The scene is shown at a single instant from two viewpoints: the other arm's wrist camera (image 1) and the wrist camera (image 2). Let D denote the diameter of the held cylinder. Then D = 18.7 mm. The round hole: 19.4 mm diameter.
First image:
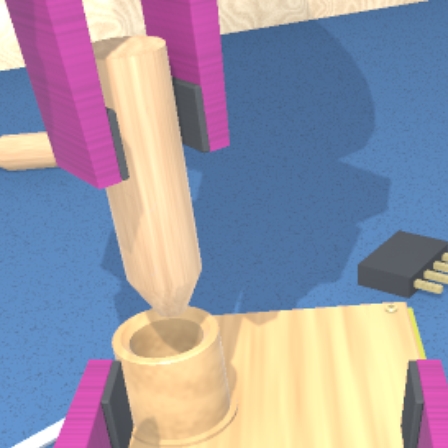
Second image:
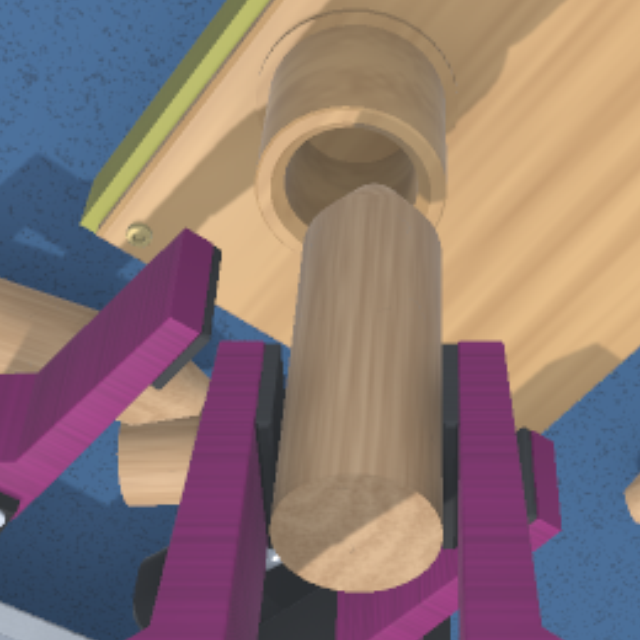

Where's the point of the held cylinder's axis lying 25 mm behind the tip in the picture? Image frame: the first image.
(154, 219)

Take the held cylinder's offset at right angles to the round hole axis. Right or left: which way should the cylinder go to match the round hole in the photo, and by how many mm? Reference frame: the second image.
Left, 3.5 mm

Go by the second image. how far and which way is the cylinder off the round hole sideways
3.5 mm right

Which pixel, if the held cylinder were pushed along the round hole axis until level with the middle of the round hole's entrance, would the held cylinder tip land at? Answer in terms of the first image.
(175, 325)

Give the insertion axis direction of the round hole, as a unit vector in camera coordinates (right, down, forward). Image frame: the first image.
[0.07, 0.79, 0.61]

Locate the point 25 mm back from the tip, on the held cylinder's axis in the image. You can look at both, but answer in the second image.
(368, 316)

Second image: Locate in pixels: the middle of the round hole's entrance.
(350, 192)

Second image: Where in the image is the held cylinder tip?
(374, 206)

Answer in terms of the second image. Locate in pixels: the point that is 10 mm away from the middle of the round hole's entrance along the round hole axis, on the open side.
(347, 232)

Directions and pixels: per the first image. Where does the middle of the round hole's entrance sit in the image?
(165, 332)

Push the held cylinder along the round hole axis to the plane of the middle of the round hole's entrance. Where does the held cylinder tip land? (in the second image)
(375, 187)

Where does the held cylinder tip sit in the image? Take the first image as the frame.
(172, 309)

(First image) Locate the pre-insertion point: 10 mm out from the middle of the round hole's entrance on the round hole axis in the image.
(158, 298)

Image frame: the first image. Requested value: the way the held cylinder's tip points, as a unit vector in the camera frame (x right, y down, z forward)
[0.06, 0.79, 0.62]

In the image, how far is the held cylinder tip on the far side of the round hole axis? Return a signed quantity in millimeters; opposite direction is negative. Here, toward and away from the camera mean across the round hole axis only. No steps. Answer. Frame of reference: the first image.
2.5
